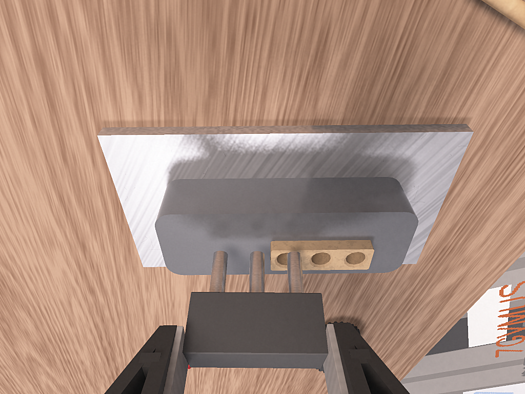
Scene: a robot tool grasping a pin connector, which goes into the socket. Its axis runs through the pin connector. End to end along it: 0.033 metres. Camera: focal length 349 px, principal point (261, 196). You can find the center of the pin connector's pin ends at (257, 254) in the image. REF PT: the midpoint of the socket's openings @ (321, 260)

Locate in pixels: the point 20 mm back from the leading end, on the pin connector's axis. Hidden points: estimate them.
(256, 314)
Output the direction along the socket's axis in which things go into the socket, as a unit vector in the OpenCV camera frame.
[-0.01, -0.64, 0.77]
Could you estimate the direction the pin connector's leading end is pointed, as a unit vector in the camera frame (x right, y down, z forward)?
[0.01, -0.76, 0.65]
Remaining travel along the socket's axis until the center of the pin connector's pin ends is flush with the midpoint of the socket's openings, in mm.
2.5 mm
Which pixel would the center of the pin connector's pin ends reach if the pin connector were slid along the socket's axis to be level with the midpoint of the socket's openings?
(257, 249)
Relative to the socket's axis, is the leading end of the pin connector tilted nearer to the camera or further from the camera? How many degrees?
9.3 deg nearer
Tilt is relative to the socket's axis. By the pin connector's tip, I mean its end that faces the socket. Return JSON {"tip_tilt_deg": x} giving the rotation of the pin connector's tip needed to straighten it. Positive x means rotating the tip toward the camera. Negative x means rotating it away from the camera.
{"tip_tilt_deg": -9.3}
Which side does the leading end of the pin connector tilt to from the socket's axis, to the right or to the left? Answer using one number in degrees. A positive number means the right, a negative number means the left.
2.0
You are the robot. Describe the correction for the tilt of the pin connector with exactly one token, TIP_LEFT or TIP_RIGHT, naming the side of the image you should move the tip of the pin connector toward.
TIP_LEFT
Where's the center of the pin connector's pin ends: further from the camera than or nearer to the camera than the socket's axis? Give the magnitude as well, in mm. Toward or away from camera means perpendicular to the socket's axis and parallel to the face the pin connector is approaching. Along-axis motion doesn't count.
8.5 mm nearer
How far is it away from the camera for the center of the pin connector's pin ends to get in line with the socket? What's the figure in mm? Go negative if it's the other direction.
8.5
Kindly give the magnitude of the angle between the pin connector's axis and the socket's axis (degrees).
9.5
